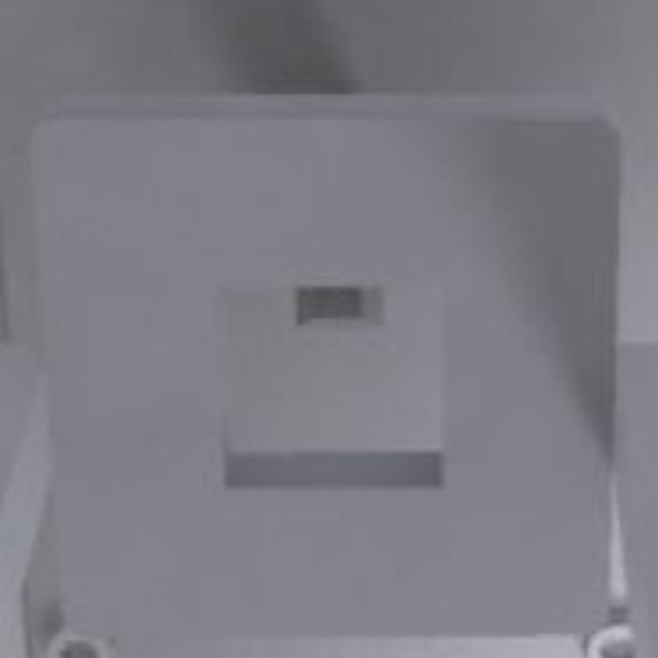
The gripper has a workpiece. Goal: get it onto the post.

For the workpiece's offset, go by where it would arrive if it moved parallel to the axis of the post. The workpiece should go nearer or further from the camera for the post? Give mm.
Further, 1.6 mm.
